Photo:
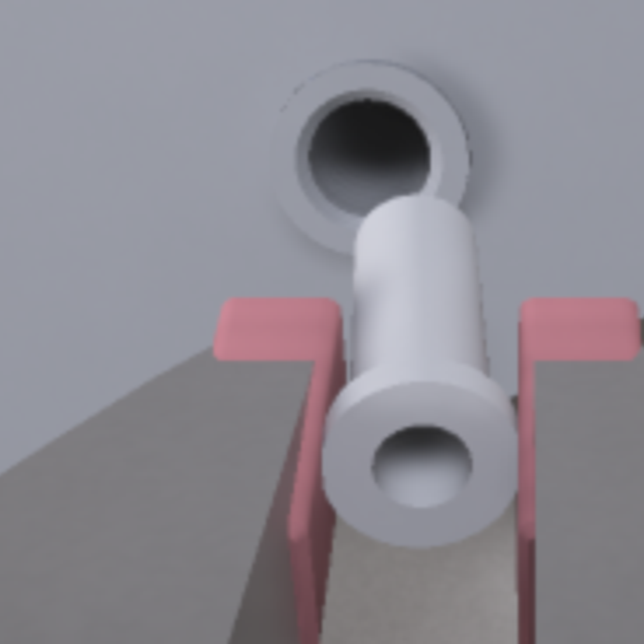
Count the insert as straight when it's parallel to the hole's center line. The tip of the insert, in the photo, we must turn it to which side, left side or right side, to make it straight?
right
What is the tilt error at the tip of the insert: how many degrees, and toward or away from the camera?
10° toward the camera
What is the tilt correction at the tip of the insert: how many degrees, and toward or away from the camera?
10° away from the camera
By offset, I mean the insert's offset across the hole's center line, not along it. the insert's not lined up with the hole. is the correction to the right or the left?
to the left
